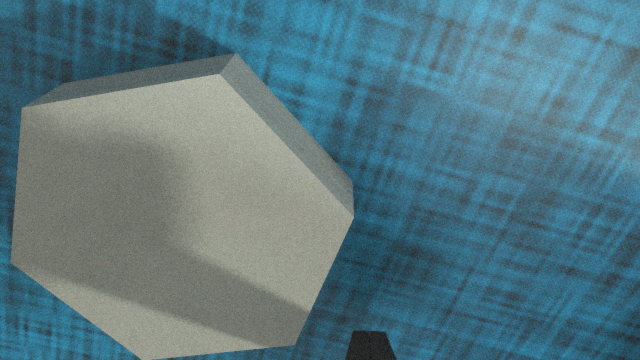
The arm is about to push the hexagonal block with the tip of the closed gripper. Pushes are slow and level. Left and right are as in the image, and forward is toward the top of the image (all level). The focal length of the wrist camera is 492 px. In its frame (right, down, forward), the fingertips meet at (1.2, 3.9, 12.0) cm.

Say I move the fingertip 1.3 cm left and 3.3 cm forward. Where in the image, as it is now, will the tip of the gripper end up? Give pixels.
(314, 225)

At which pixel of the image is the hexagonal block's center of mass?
(185, 220)

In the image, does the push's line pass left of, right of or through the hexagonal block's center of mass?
Right of it

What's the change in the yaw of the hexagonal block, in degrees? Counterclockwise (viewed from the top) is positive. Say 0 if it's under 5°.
18
